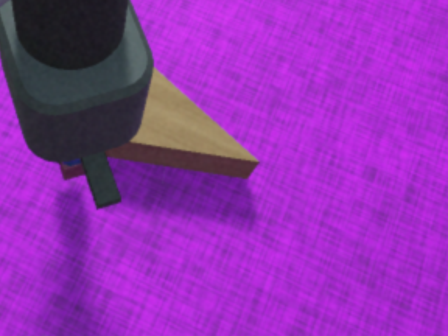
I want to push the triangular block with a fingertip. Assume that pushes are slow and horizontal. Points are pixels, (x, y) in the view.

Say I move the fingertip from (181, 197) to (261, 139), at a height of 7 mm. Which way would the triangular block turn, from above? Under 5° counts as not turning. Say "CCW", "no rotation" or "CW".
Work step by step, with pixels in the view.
In the view, it goes mostly right.
The center of mass is at (162, 127). Projected to the push's height, it's at (161, 132).
The push's line passes below the center of mass.
Pushing right, below the center of mass, turns it counterclockwise.
Answer: CCW
